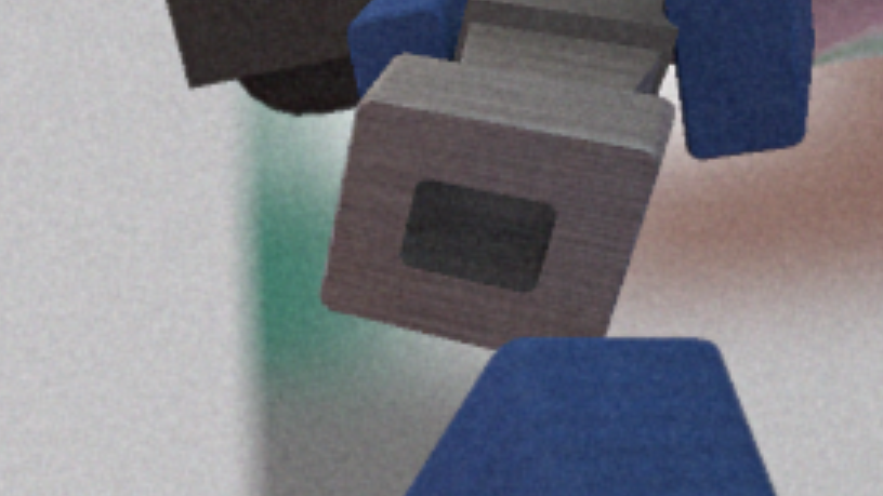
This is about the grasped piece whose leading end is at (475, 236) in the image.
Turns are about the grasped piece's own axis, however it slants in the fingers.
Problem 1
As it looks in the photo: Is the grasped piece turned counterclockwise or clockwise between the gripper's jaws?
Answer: Clockwise

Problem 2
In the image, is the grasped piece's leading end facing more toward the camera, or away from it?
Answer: Toward

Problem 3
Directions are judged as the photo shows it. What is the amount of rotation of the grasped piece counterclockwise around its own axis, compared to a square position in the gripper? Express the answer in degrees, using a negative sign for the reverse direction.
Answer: -22.2

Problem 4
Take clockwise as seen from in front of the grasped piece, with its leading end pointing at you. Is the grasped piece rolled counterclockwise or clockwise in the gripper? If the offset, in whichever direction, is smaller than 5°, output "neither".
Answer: Clockwise
